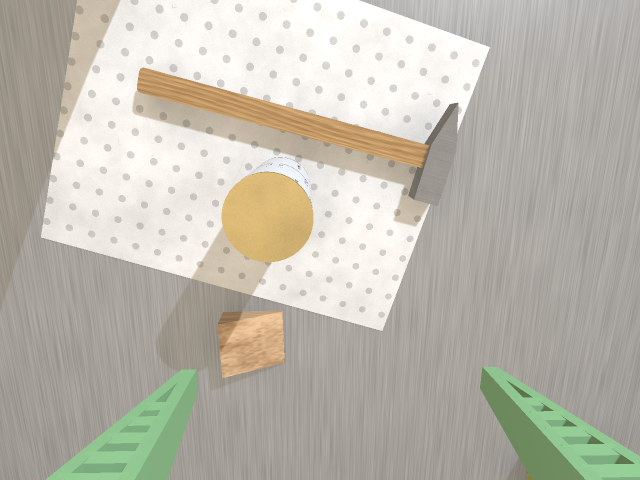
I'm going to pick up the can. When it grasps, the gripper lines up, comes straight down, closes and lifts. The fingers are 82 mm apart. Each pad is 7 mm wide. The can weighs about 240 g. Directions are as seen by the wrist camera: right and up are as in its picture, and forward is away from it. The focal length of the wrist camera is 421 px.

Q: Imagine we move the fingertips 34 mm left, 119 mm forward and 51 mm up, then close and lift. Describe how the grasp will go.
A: The fingers miss it, and close on air.

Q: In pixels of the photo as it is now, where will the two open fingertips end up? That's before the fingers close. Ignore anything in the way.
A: (197, 220) and (341, 220)

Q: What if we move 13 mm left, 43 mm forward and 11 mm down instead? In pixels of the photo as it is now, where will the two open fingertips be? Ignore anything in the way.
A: (196, 372) and (407, 370)

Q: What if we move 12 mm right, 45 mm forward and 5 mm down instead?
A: (262, 355) and (469, 353)

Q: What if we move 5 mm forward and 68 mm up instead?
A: (202, 147) and (474, 149)

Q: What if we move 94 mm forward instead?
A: (251, 318) and (411, 318)

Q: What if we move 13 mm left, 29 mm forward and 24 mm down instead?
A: (184, 419) and (413, 416)
